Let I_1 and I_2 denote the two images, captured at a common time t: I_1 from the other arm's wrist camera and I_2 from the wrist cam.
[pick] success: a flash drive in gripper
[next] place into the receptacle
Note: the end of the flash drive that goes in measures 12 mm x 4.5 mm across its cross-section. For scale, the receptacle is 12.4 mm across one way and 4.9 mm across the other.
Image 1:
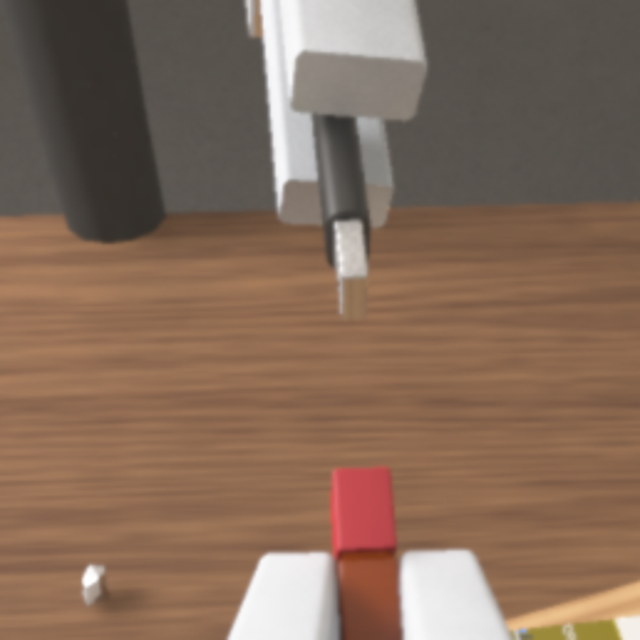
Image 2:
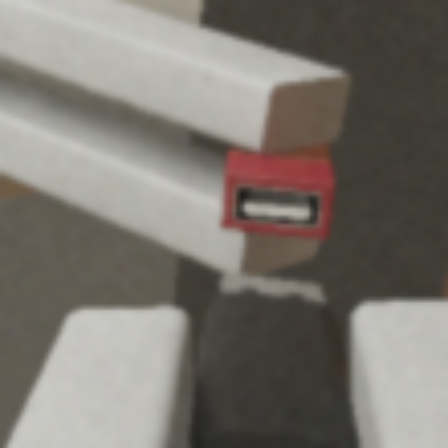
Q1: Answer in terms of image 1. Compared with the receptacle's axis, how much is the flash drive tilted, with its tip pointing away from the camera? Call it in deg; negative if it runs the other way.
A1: -1
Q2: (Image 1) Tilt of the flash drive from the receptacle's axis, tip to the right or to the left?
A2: right
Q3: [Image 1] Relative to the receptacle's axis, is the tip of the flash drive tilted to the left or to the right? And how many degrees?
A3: right, 2°
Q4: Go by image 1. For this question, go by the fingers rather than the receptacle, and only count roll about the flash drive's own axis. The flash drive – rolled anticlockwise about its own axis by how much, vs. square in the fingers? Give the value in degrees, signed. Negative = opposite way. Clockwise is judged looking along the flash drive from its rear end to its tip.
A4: -9
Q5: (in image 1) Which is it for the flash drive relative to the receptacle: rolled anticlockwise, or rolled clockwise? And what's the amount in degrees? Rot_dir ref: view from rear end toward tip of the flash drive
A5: clockwise, 2°
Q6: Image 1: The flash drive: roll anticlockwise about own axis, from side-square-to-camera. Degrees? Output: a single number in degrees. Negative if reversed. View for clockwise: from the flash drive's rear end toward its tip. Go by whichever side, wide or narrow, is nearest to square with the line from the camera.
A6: 5
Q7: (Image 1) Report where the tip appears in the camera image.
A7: (354, 299)
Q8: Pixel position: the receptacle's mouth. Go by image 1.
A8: (359, 488)
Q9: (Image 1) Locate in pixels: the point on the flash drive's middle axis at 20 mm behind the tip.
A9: (344, 209)
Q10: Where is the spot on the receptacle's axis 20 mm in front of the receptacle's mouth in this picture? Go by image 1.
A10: (351, 380)
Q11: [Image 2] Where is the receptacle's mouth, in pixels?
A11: (277, 206)
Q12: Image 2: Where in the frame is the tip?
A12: (270, 295)
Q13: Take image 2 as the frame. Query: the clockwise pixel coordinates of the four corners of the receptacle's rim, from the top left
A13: (237, 186), (320, 194), (317, 226), (234, 218)
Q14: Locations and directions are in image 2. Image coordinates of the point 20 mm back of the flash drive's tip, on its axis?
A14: (271, 352)
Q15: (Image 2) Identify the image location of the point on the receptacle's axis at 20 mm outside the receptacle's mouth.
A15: (276, 246)
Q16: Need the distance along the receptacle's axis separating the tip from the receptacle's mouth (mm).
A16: 35.8 mm
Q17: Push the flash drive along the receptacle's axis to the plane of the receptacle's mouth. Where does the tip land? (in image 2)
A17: (272, 216)
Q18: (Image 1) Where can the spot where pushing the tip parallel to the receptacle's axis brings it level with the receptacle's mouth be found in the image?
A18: (368, 486)
